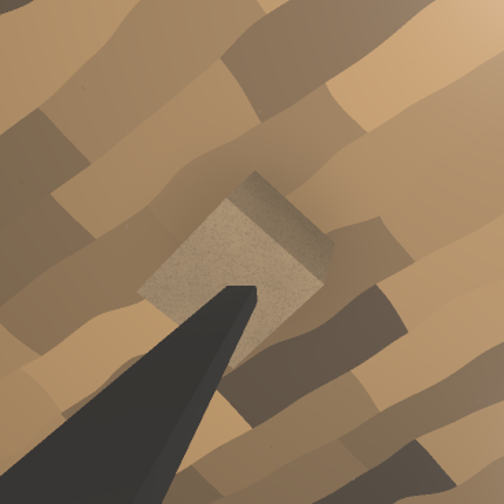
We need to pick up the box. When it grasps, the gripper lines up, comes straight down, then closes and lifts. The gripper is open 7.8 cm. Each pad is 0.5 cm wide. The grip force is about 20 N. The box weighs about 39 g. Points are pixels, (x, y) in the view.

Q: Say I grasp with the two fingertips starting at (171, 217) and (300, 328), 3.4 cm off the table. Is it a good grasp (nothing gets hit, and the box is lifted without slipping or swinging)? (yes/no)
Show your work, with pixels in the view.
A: Way in: clear.
The fingers overlap it by 1.3 cm from their tips.
Width at the pads: 5.4 cm
Once gripped, the pads press on it head-on.
Weight: about 39 g
Center of mass: (244, 265), 0.1 cm horizontally from the middle of where it's gripped
The pads can hold that.
Answer: yes
